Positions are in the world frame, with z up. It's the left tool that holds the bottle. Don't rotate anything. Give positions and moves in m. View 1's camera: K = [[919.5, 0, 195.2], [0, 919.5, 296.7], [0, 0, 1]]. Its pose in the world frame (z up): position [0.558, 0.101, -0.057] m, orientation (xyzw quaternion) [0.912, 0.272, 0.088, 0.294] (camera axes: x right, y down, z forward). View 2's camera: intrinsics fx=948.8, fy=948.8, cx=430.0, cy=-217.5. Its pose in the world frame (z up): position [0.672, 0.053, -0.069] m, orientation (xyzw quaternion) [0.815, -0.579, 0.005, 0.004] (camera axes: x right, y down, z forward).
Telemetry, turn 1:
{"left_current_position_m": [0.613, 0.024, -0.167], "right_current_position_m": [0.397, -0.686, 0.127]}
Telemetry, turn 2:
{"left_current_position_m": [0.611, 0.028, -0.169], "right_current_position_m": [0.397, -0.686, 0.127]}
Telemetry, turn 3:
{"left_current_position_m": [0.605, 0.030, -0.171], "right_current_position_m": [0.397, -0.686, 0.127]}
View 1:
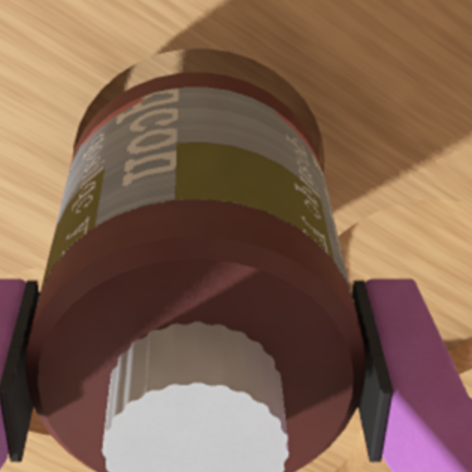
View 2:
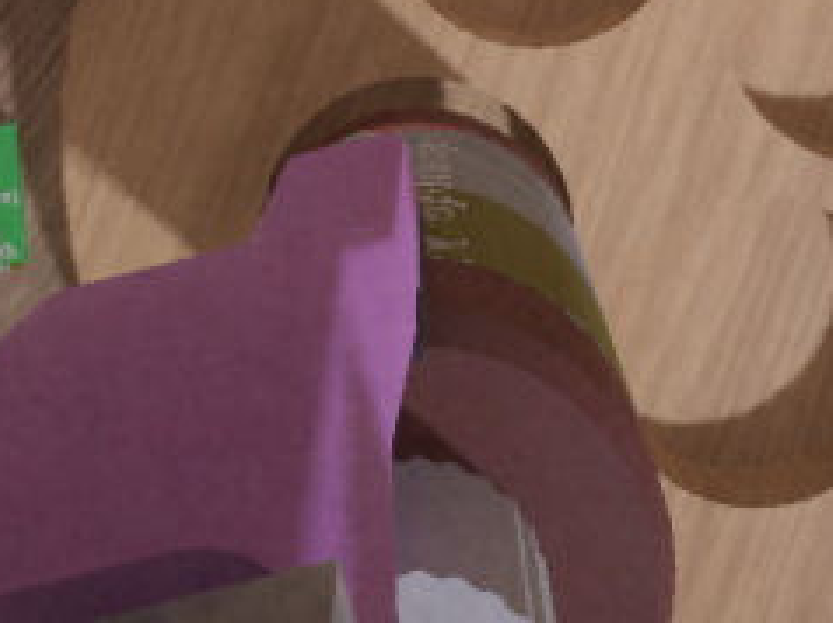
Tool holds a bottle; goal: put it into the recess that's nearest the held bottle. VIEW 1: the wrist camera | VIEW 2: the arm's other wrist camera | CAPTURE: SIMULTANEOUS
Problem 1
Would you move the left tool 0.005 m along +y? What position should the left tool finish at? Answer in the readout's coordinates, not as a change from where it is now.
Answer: [0.605, 0.035, -0.171]

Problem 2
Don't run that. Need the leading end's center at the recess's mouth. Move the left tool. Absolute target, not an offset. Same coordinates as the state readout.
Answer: [0.606, 0.030, -0.178]
